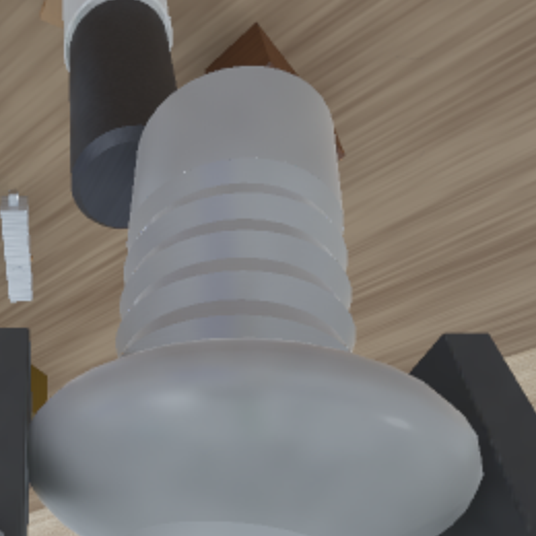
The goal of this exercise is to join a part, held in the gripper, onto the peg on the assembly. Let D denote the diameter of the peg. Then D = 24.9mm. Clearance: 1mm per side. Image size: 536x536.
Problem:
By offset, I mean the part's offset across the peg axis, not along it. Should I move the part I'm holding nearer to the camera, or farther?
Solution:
I should move it farther.
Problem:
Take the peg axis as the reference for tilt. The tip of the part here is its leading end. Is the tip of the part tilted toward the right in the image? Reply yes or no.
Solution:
yes
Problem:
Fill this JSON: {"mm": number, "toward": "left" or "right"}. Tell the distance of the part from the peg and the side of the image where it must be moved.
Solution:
{"mm": 19.6, "toward": "left"}
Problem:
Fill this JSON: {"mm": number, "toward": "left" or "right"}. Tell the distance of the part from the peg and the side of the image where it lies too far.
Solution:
{"mm": 19.6, "toward": "right"}
